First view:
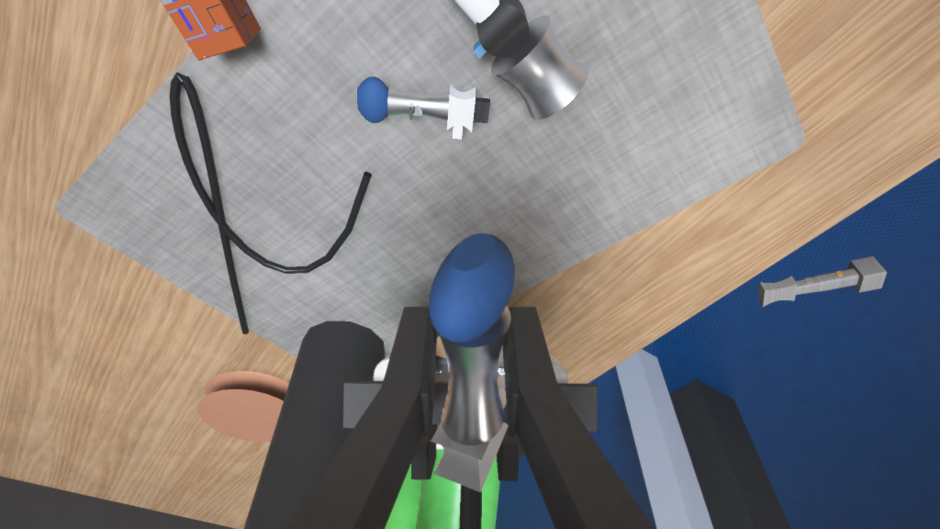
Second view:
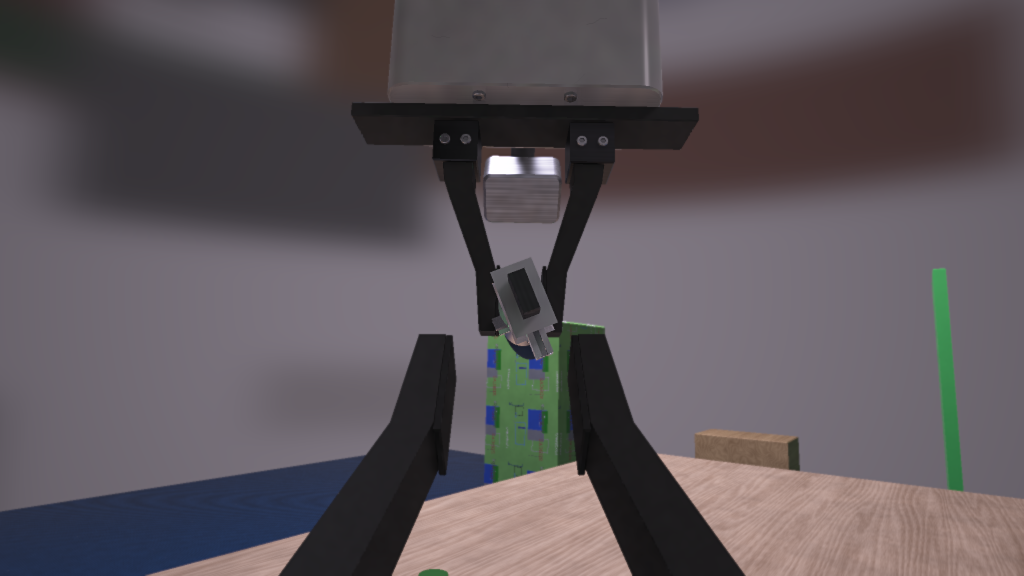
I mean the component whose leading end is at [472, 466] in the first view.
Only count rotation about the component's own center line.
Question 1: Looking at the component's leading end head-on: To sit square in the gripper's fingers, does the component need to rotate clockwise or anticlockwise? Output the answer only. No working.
clockwise

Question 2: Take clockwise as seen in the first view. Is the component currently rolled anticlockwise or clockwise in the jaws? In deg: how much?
22 degrees clockwise
